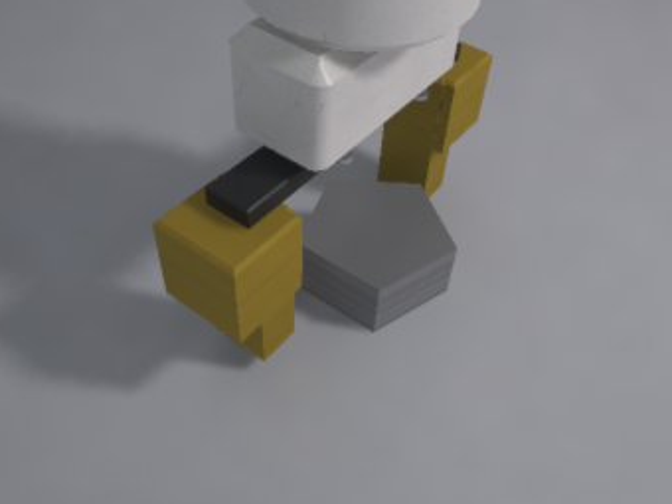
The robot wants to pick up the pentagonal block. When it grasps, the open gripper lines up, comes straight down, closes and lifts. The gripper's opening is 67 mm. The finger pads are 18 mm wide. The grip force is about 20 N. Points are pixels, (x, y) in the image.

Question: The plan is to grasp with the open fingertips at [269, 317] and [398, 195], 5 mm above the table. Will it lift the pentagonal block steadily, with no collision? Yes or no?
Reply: Yes
